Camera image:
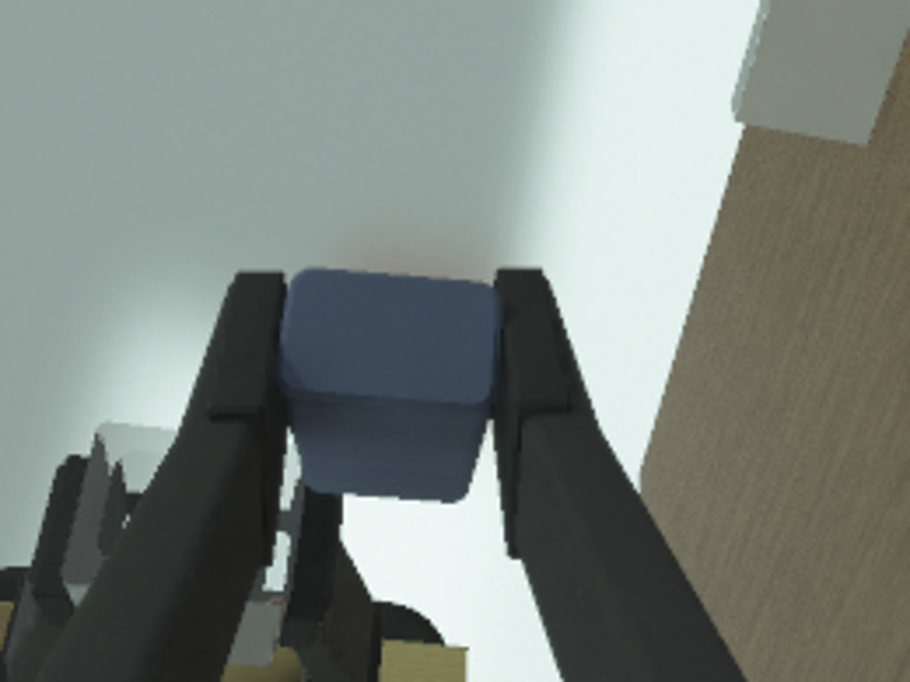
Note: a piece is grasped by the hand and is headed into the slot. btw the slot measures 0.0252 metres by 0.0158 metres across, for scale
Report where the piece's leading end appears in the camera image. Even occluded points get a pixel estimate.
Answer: (390, 446)

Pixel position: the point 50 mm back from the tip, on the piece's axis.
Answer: (390, 344)

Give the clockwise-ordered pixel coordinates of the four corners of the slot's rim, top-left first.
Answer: (118, 448), (283, 466), (266, 575), (92, 558)

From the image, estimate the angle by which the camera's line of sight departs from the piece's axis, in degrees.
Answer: 12.6°

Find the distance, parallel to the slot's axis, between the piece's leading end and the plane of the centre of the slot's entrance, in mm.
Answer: Unclear when looking along the axis: roughly 0 to 18 mm. A side view would settle it.

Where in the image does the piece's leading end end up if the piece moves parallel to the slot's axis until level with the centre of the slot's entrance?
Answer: (380, 471)

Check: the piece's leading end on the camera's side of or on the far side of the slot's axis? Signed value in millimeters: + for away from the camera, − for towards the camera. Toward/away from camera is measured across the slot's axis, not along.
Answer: 10.1

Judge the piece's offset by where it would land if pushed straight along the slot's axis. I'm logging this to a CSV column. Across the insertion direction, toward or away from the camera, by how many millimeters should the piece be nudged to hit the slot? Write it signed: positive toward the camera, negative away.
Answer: 10.1

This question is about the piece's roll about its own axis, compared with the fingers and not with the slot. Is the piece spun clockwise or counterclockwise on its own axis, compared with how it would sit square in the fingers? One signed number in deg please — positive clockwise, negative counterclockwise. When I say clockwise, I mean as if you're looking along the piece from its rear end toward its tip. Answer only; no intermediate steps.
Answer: 5.9

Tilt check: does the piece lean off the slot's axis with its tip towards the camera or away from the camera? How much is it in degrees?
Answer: Away, 5.4°

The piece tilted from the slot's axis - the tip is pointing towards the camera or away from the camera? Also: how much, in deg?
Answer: Away, 5.4°

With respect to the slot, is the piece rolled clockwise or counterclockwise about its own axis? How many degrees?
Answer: Clockwise, 0.1°
